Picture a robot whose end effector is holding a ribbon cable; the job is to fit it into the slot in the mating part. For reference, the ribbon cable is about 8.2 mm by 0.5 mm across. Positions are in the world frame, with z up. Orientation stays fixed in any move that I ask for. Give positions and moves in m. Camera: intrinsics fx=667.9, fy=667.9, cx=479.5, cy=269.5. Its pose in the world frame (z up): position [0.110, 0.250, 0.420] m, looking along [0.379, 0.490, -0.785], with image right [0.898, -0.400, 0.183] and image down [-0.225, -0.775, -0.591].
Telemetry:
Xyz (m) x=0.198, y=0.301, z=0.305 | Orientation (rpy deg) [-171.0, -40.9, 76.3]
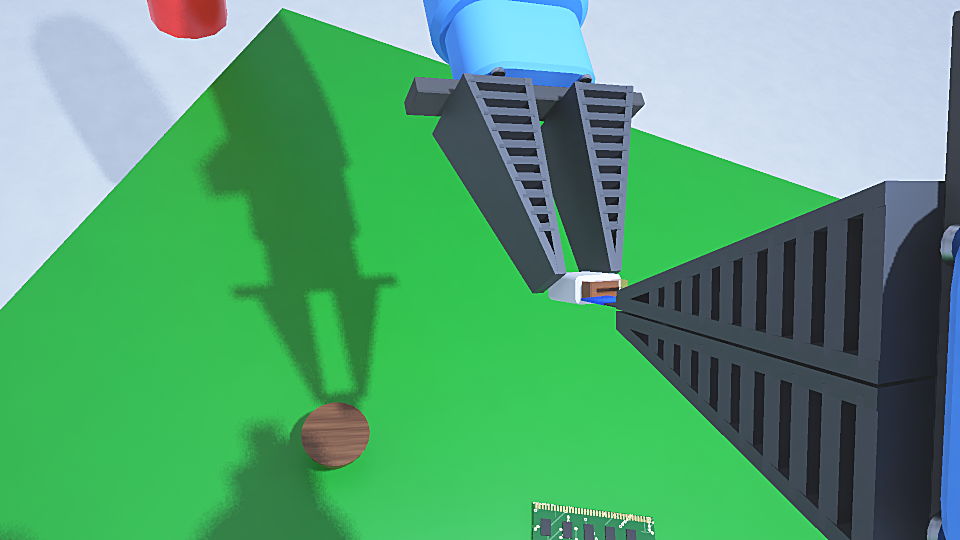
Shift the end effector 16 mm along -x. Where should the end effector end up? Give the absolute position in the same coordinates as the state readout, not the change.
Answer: x=0.182, y=0.301, z=0.305

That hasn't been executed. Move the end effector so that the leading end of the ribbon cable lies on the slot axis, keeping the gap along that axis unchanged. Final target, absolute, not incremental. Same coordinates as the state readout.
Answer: x=0.221, y=0.297, z=0.301
